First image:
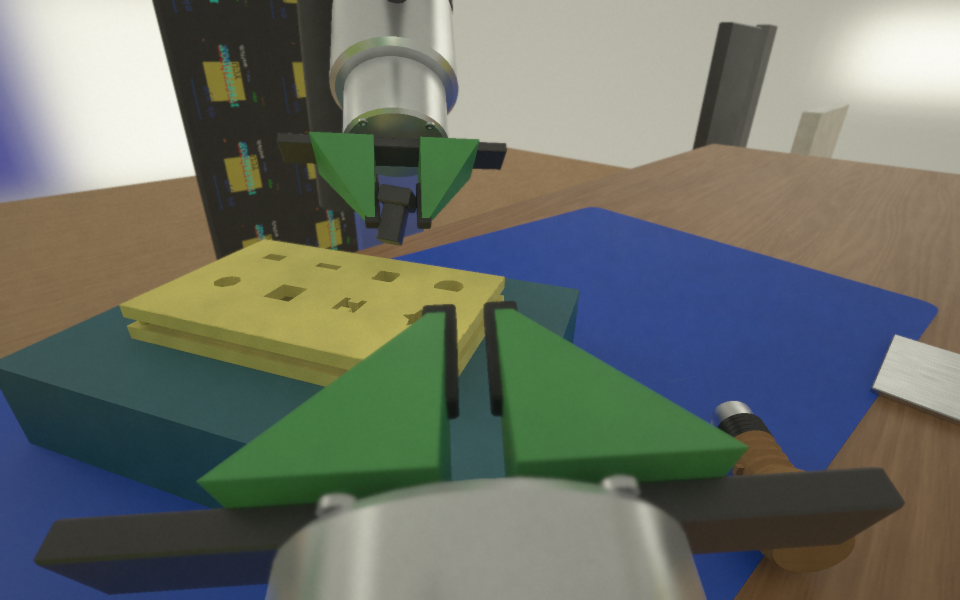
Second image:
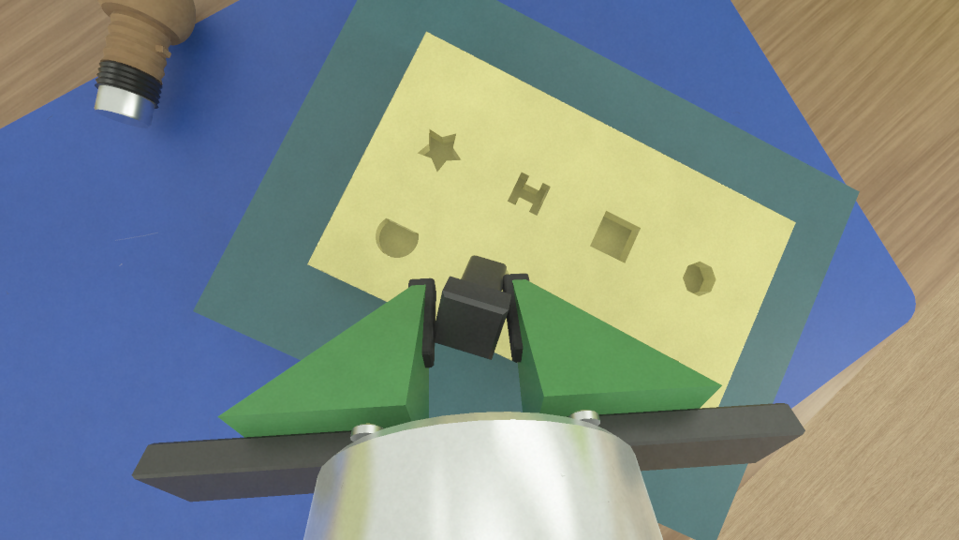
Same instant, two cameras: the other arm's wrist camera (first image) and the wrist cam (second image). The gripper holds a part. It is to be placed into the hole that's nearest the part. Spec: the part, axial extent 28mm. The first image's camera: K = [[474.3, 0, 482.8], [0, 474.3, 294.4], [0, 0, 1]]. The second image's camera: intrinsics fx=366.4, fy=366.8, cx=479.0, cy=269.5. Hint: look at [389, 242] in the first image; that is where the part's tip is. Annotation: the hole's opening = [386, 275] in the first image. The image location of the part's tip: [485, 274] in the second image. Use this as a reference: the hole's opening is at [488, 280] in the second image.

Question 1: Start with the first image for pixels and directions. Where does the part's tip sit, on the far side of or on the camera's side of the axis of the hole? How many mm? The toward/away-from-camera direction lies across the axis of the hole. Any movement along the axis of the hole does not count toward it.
camera's side, 1.9 mm
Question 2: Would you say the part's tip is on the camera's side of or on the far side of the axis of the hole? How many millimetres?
camera's side, 1.9 mm
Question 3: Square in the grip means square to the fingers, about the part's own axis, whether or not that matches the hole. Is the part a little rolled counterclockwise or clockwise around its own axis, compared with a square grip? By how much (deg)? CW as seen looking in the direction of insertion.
clockwise, 15 degrees
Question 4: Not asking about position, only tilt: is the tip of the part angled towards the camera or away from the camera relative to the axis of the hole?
towards
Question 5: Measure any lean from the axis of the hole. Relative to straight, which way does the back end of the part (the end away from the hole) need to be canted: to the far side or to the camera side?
Camera side
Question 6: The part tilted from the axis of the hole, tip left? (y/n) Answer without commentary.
yes
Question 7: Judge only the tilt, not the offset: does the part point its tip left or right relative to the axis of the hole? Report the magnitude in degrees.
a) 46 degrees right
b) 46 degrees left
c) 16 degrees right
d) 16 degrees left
d
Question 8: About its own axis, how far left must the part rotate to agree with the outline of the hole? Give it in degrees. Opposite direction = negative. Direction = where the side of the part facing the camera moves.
11
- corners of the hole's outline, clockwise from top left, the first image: [370, 278], [381, 270], [401, 273], [390, 282]
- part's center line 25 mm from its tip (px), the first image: [398, 196]
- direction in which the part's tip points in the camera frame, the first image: [-0.19, 0.98, -0.09]
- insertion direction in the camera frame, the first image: [-0.02, 0.89, 0.45]
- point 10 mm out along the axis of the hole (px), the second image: [491, 280]
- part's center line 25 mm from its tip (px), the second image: [469, 321]
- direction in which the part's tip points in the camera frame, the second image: [0.17, -0.46, 0.87]
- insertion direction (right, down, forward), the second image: [-0.08, 0.03, 1.00]
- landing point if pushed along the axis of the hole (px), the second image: [480, 275]
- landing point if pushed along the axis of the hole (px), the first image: [391, 277]
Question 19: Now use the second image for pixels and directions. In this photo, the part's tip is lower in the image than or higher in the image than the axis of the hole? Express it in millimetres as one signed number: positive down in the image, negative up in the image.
-1.6
